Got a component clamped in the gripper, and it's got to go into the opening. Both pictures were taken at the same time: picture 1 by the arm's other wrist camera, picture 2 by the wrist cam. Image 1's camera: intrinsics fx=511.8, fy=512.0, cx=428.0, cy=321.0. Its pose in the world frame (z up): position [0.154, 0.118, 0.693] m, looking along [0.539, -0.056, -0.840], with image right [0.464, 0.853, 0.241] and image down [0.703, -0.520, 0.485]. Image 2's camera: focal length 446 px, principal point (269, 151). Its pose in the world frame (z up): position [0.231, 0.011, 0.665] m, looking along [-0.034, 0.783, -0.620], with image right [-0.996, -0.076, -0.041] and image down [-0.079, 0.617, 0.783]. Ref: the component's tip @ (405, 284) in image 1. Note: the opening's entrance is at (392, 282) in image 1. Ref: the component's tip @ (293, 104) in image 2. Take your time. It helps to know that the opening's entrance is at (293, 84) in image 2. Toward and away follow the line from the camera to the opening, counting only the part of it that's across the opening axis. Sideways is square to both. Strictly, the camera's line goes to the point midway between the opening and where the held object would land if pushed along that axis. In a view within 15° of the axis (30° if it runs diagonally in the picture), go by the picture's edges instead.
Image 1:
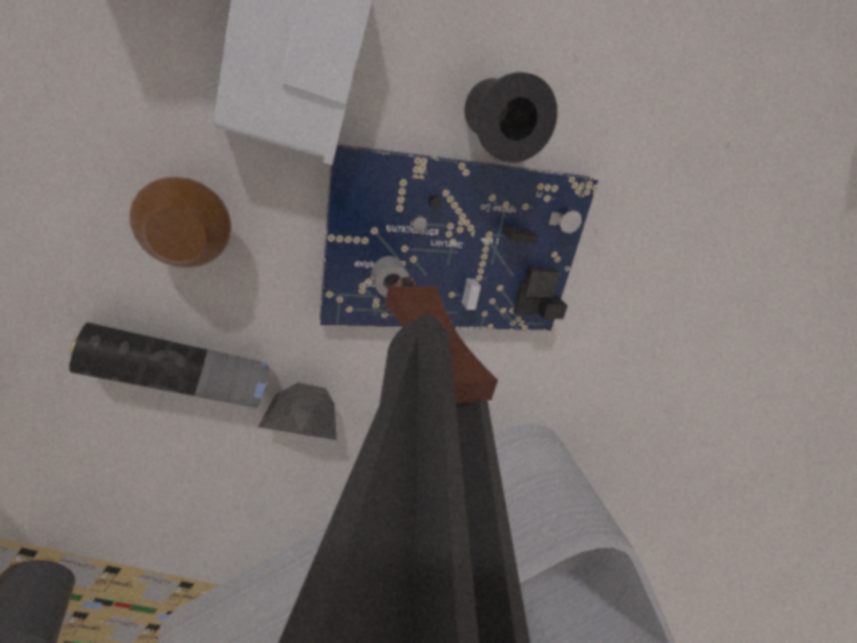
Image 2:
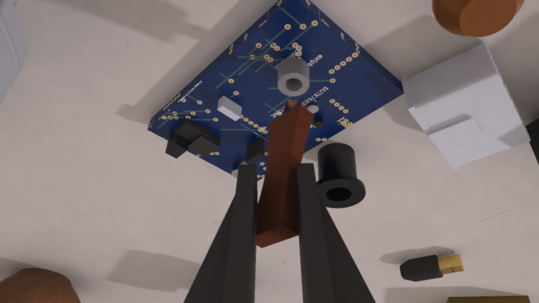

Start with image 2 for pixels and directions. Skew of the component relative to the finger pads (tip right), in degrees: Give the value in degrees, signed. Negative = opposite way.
9

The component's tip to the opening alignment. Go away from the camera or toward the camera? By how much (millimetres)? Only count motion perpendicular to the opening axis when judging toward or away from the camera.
Toward, 3 mm

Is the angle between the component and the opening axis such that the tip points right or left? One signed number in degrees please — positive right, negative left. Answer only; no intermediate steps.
6

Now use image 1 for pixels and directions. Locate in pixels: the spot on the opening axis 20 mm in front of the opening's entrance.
(407, 315)

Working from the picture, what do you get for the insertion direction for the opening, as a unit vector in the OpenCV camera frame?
[-0.24, -0.49, 0.84]

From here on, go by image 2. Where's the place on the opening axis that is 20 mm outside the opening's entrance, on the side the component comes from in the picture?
(292, 133)

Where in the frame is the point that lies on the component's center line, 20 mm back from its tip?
(285, 155)

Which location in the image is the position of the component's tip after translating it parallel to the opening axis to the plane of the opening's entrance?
(293, 91)

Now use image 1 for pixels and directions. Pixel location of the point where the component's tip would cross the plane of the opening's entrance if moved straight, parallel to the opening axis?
(400, 275)

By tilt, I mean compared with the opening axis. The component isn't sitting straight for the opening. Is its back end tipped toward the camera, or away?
Away

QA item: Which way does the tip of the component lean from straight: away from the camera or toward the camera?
The tip leans 6° toward the camera.
